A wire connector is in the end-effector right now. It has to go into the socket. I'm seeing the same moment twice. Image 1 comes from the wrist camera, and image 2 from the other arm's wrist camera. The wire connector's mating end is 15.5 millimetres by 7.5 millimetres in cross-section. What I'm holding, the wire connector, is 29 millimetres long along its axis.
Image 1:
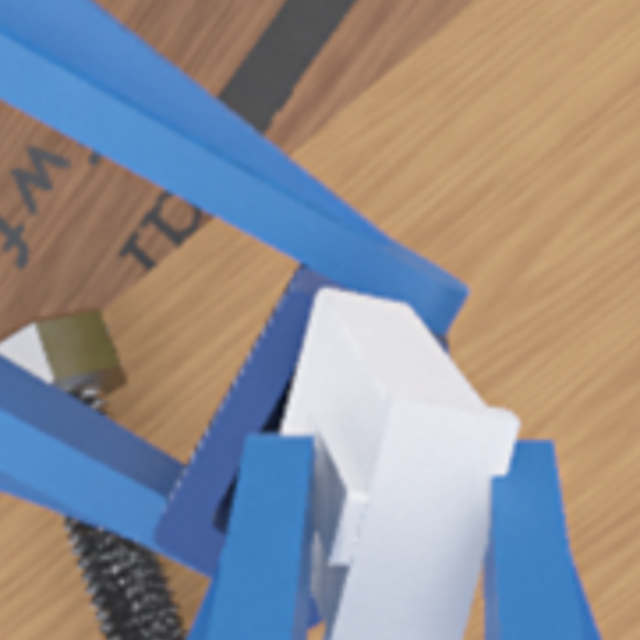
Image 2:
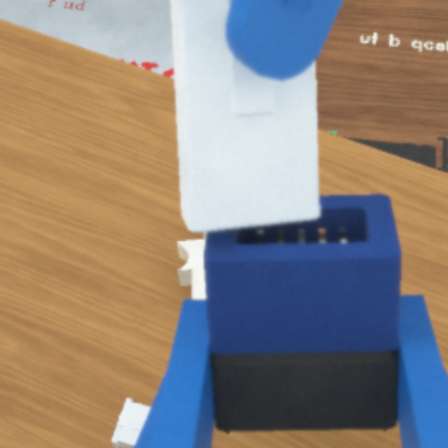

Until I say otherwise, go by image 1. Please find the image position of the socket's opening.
(303, 459)

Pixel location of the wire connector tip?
(340, 393)

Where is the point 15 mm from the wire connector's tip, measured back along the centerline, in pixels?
(377, 461)

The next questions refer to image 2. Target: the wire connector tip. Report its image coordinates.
(249, 217)

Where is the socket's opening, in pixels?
(301, 225)

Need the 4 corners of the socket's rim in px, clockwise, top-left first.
(236, 210), (365, 207), (370, 242), (233, 244)

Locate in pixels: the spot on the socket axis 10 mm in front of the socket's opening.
(299, 150)

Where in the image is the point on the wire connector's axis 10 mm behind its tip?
(246, 135)

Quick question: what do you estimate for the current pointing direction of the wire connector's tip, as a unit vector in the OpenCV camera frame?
[0.03, 0.99, 0.14]

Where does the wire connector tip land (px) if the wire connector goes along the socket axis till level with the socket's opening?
(250, 227)

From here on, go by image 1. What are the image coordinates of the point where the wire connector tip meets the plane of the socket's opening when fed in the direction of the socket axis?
(341, 389)

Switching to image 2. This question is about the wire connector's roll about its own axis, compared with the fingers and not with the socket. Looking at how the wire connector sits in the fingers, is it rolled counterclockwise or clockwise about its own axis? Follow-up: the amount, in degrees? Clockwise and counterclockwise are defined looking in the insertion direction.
13.5° clockwise

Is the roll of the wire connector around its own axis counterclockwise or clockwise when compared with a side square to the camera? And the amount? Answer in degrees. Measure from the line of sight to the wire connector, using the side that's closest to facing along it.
11.7° counterclockwise

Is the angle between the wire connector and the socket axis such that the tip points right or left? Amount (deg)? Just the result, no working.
0.0°

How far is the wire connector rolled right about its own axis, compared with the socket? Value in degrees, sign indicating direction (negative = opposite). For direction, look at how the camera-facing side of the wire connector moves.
15.3

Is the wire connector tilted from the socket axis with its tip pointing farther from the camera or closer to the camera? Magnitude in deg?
13.2° closer

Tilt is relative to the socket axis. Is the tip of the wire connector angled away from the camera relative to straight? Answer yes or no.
no

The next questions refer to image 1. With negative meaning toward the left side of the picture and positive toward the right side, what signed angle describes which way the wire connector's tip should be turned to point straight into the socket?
+11.7°

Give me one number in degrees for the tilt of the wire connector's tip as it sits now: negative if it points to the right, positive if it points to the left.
+11.7°

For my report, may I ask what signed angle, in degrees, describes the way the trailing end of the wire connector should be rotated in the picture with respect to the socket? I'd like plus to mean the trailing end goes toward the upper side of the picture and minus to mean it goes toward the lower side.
+6.1°
